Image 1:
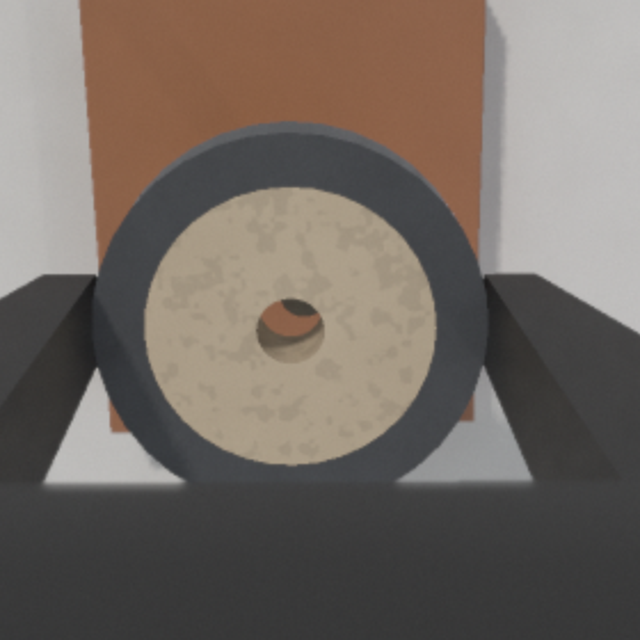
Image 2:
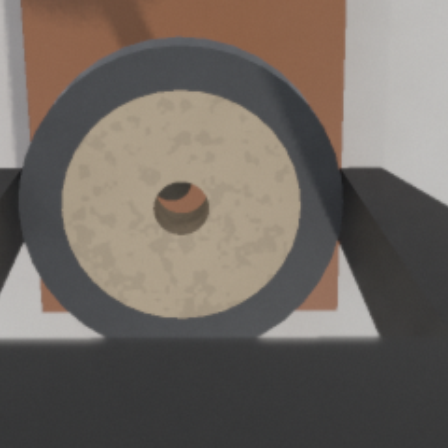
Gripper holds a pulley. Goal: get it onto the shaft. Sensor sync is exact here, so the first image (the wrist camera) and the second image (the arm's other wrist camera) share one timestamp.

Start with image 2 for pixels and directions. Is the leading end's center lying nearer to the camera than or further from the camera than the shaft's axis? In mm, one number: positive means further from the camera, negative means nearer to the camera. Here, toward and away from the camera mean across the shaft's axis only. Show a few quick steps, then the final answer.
Image 2: leading end at [181, 188], shaft at [171, 181]
Image 1: leading end at [291, 306], shaft at [304, 292]
Let g be the gap along the axis, d the offset away from image 2's camera, and s the offset to the right in image 2
s ≈ 1.8 mm
In image 2 it looks 0.8 mm out along the axis: 0.27 g + 0.96 d - 0.02 s = 0.8
In image 1 it looks 1.4 mm out along the axis: 0.28 g - 0.91 d - 0.29 s = 1.4
Solving: g = 5.1 mm, d = -0.6 mm
So: -0.6
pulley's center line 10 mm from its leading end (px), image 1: [290, 330]
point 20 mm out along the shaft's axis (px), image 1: [311, 342]
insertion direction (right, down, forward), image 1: [-0.05, -0.30, 0.95]
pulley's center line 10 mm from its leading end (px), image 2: [181, 208]
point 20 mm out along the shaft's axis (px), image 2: [163, 220]
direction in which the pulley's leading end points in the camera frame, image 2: [-0.02, -0.30, 0.95]
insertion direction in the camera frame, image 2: [0.02, -0.29, 0.96]
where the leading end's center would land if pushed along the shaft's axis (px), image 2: [183, 179]
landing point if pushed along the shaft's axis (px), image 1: [289, 294]

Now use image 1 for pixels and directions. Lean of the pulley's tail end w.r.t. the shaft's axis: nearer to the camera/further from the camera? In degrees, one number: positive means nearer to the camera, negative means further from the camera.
1
